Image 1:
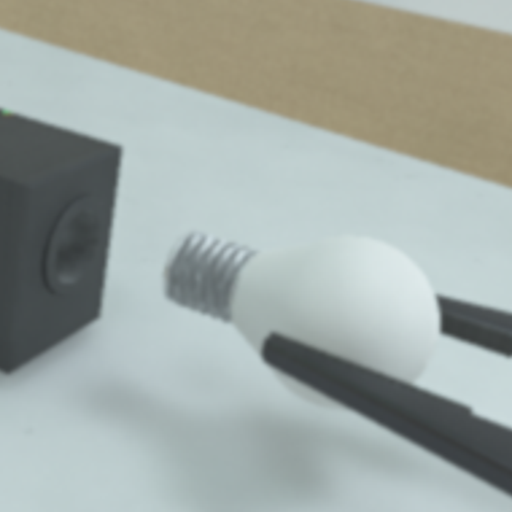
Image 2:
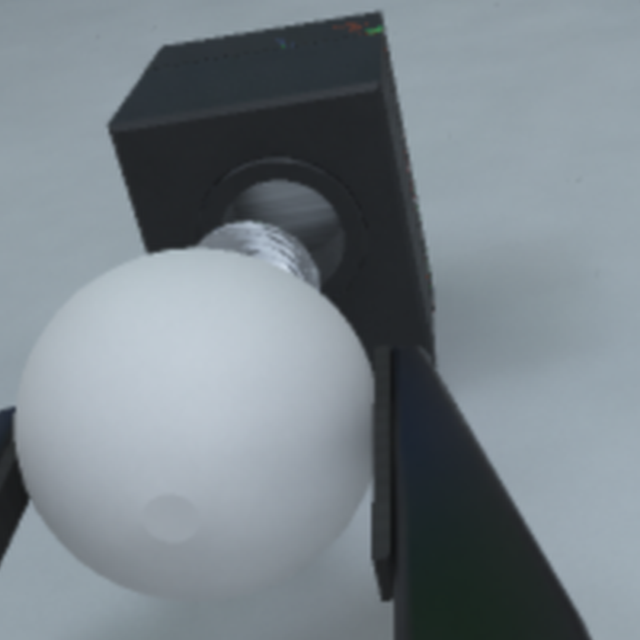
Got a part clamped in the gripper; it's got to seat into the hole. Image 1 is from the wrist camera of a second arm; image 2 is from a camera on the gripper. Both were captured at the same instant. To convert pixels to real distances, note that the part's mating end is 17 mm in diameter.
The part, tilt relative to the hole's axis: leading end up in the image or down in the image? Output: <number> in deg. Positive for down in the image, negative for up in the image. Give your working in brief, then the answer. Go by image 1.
Leading end at (181, 265)
50 mm back along its center line: (406, 344)
If it were straight, that would be at (407, 348)
The difference has a component of 2.7 px up in the image
At about 5.23 px/mm, that's 2.7 / 5.23 = 0.5 mm
Its back end leans asin(0.5 / 50) = 1° that way, so its leading end points down in the image
Final answer: 1

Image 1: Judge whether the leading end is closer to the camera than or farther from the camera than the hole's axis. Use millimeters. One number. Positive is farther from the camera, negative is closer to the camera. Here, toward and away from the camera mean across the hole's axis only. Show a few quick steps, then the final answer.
Image 1: leading end at (181, 265), hole at (78, 247)
Image 2: leading end at (254, 282), hole at (282, 240)
Let g be the gap along the axis, d the offset away from image 1's camera, and s the offset downward in image 1
s ≈ -4.1 mm
In image 1 it looks 22.5 mm out along the axis: 0.88 g + 0.48 d = 22.5
In image 2 it looks -2.4 mm across the axis (right is positive): 1.0 d - 0.06 s = -2.4
Solving: g = 27.0 mm, d = -2.6 mm
Final answer: -2.6

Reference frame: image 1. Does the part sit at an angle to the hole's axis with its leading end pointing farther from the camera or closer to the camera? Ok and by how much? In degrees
2 degrees farther
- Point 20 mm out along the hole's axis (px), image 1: (151, 274)
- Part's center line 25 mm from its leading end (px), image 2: (223, 368)
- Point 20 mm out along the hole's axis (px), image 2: (271, 294)
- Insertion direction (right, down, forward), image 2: [-0.10, -0.47, 0.87]
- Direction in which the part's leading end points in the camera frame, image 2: [-0.07, -0.45, 0.89]
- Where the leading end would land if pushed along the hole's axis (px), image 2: (271, 209)
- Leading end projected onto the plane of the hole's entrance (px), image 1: (79, 228)
